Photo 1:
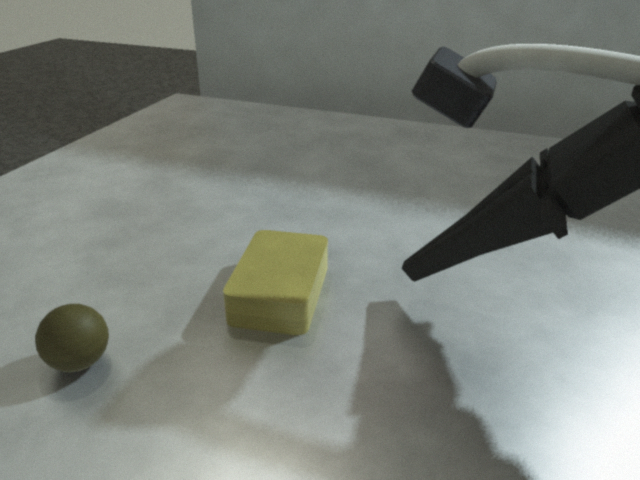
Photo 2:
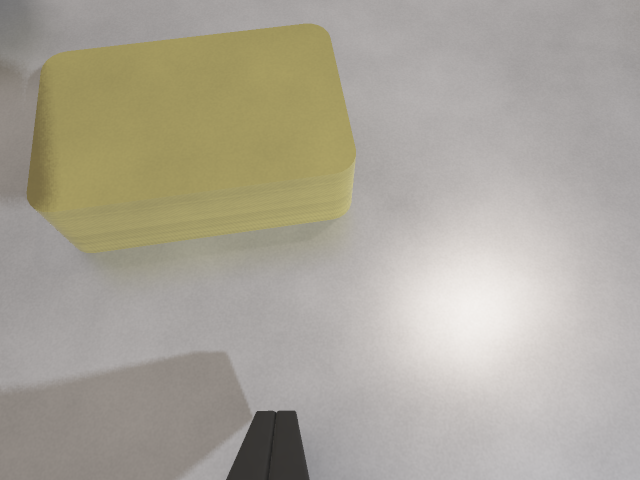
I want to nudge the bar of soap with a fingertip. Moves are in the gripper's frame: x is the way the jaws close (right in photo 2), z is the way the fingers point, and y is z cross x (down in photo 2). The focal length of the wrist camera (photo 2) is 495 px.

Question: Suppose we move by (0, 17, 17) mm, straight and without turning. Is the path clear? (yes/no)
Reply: no

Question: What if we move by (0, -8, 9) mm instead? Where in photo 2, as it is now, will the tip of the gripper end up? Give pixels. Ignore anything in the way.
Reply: (279, 378)
